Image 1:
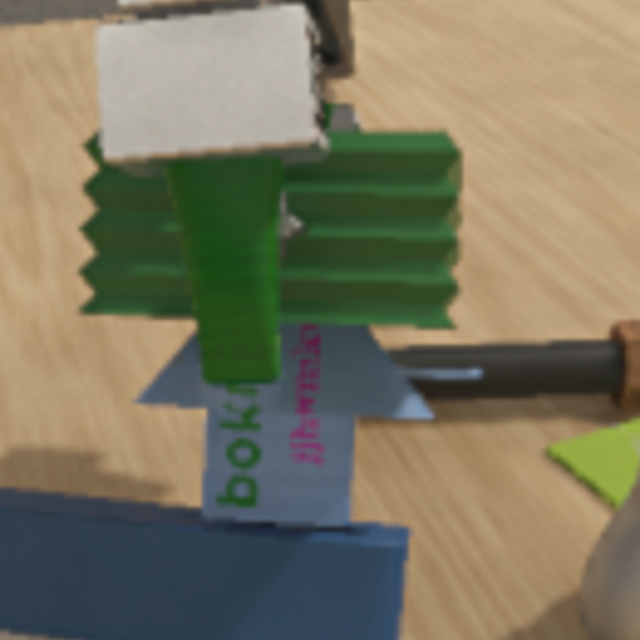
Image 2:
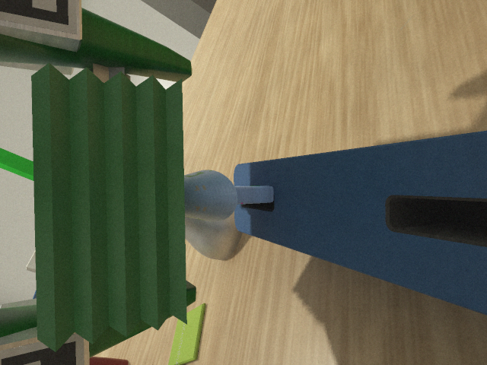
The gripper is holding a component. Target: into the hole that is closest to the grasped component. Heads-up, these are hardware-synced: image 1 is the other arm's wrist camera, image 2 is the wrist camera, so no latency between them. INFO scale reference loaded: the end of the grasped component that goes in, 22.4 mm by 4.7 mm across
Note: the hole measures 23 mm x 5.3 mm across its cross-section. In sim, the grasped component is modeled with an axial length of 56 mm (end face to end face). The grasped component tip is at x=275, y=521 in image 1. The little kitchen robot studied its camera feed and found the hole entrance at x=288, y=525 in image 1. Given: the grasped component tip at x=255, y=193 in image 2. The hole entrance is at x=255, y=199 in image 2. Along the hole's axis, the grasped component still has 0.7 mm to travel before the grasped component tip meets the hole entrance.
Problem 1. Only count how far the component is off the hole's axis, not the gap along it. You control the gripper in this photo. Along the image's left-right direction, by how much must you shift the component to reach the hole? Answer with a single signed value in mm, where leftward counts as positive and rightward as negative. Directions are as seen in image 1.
-2.0 mm
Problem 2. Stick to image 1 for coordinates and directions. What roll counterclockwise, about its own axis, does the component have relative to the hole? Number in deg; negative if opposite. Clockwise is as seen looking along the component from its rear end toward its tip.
0
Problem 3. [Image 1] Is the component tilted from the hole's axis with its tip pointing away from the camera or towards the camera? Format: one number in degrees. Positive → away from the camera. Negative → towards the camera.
0
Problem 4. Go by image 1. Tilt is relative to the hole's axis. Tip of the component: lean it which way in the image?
Left
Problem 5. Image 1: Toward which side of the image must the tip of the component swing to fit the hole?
Left
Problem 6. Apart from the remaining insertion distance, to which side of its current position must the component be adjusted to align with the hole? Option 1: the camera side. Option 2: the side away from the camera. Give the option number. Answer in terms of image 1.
2
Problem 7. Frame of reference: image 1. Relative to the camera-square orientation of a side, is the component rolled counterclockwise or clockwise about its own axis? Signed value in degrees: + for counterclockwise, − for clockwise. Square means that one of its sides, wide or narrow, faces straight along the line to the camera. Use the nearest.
-7
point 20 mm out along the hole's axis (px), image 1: x=298, y=393
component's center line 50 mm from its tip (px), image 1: x=289, y=186
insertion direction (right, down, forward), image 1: [-0.07, 1.00, -0.04]
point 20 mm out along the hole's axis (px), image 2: x=193, y=202
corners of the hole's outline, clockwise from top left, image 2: x=240, y=190, x=273, y=191, x=273, y=210, x=241, y=205
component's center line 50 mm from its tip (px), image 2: x=74, y=200
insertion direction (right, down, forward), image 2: [0.91, -0.02, 0.41]
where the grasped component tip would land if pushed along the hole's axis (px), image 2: x=257, y=193
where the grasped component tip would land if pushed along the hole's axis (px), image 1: x=275, y=525
